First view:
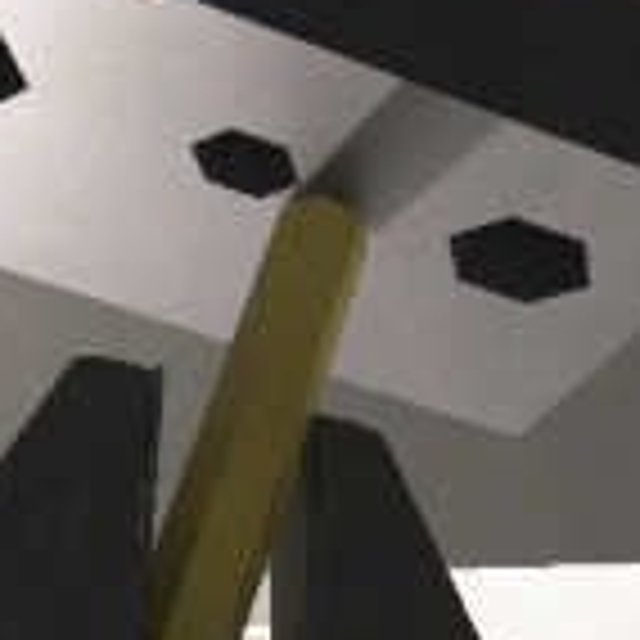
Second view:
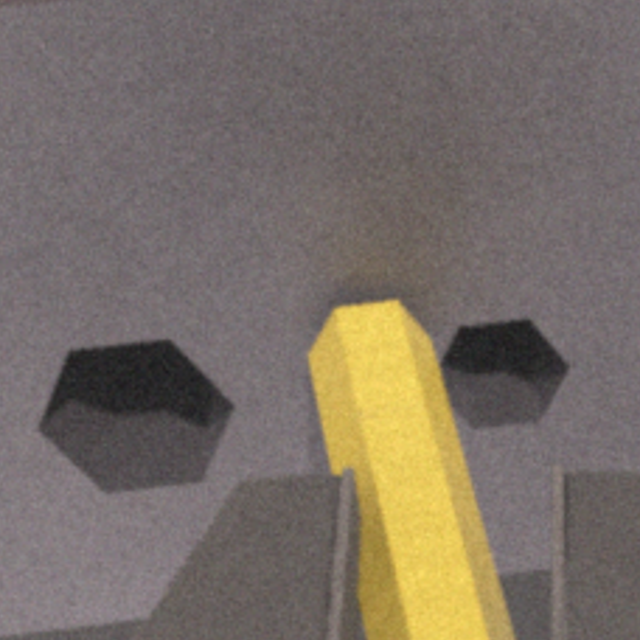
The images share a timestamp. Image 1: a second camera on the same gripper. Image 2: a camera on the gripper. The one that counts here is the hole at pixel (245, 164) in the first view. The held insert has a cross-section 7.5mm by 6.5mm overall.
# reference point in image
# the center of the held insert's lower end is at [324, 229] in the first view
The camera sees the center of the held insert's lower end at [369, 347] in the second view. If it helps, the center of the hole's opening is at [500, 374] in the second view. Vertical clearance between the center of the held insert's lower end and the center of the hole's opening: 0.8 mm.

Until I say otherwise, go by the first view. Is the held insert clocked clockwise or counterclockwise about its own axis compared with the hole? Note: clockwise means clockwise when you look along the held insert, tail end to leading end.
Clockwise

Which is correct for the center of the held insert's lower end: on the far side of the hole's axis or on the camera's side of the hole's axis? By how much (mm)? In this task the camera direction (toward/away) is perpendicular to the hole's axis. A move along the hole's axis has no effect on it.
Far side, 4.8 mm

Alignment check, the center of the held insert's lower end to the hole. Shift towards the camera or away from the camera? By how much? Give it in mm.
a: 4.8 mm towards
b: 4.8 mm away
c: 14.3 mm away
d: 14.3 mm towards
a

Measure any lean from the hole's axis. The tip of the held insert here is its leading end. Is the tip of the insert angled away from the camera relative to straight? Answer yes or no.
yes

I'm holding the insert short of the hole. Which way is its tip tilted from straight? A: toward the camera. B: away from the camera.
B

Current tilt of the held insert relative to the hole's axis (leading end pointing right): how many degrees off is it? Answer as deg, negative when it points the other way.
+5

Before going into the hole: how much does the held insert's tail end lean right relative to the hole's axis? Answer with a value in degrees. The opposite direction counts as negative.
-5
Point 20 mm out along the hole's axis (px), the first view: [185, 398]
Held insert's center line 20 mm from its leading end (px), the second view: [424, 571]
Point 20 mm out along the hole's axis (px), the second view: [523, 564]
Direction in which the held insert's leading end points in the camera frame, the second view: [-0.23, -0.66, 0.72]
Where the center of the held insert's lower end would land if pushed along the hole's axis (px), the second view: [369, 340]
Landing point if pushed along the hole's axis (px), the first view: [326, 221]
